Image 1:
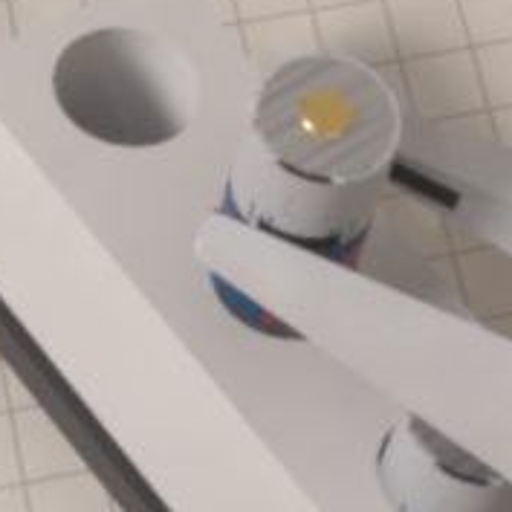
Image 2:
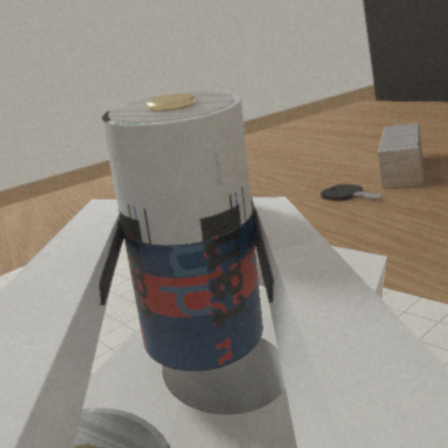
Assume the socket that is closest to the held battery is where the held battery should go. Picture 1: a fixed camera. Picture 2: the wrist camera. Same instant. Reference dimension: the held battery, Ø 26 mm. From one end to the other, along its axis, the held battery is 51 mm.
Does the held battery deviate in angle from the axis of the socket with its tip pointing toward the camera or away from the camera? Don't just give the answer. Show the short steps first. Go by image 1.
If it were straight, the held battery would be seen about 37° from end-on
It's seen about 31° from end-on
Its rear end leans 37 - 31 = 6° toward the camera, so its tip points away from the camera
Answer: away
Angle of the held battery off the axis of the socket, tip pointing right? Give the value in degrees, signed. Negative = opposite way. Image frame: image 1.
1
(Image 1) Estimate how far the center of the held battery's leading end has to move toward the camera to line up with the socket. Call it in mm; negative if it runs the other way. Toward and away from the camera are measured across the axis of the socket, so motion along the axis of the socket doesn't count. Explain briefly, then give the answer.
Image 1: tip at (280, 263), socket at (285, 274)
Image 2: tip at (203, 332), socket at (225, 367)
Let g be the gap along the axis, d the offset away from image 1's camera, and s the offset to the right in image 1
s ≈ -1.5 mm
In image 1 it looks 1.5 mm out along the axis: 0.6 g + 0.8 d = 1.5
In image 2 it looks -4.8 mm across the axis (right is positive): 0.98 d + 0.21 s = -4.8
Solving: g = 8.6 mm, d = -4.6 mm
Answer: -4.6
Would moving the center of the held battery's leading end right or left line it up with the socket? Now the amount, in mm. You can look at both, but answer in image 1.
right, 1.5 mm
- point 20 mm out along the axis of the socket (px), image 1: (308, 210)
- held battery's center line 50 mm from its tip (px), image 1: (326, 115)
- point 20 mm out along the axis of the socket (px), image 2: (225, 288)
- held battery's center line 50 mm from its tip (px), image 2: (171, 105)
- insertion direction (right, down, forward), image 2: [0.01, 0.94, 0.33]
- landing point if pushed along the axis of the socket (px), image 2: (203, 365)
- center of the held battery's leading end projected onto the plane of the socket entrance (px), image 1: (270, 291)
